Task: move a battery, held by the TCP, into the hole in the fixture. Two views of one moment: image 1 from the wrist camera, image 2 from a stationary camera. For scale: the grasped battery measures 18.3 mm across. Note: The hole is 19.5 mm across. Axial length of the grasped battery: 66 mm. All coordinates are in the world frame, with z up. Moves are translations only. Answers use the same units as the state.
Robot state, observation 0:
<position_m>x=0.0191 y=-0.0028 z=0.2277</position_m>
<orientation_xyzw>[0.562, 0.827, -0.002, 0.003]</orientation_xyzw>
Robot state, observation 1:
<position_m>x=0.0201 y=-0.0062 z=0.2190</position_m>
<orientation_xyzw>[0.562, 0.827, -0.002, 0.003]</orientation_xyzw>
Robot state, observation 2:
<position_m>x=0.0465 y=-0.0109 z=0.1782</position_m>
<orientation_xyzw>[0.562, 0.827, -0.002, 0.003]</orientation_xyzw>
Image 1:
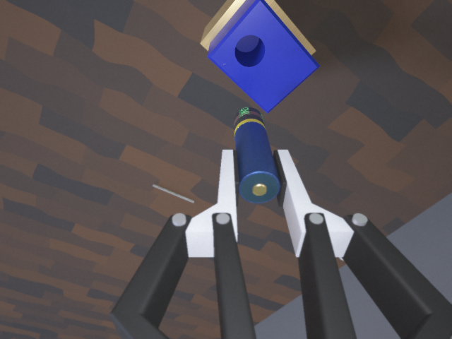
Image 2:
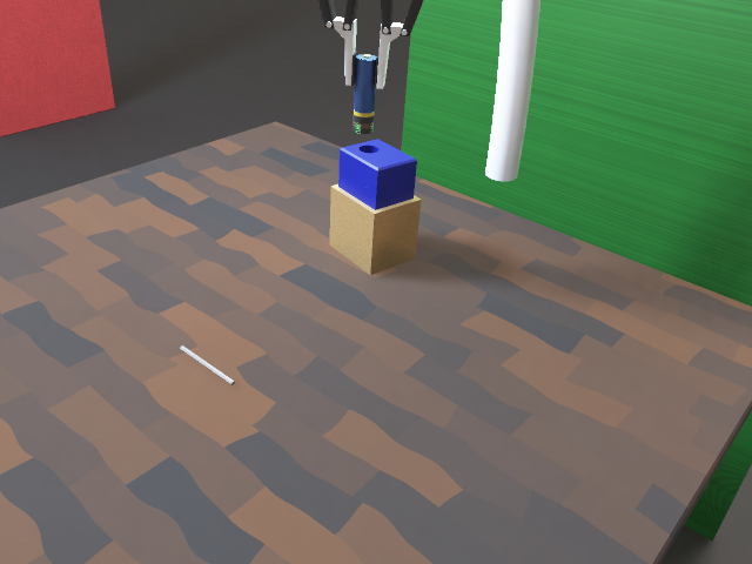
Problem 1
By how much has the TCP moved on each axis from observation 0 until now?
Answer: x=0.0274 y=-0.0081 z=-0.0495
